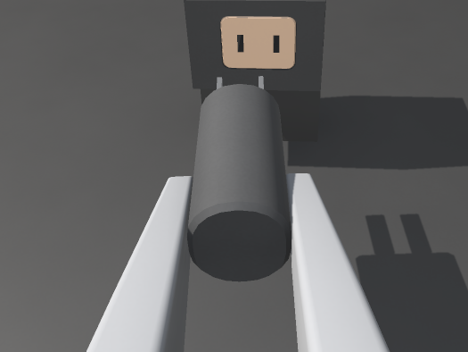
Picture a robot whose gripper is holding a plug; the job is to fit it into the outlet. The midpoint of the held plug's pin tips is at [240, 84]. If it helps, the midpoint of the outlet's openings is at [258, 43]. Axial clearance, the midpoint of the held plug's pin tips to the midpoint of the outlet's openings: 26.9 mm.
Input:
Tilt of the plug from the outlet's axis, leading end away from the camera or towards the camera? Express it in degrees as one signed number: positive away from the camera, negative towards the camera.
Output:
1

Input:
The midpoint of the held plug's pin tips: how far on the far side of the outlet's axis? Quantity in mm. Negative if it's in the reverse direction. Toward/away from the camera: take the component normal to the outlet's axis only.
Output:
-0.1

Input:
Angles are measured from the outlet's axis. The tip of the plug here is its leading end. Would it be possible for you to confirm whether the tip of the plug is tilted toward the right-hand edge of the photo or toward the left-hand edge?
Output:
It is tilted toward the left-hand edge.

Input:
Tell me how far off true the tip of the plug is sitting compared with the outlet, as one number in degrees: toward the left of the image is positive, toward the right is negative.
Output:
5°
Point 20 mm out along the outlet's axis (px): [254, 74]
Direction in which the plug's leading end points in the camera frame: [-0.01, -0.57, 0.82]
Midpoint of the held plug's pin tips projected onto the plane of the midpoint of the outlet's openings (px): [247, 42]
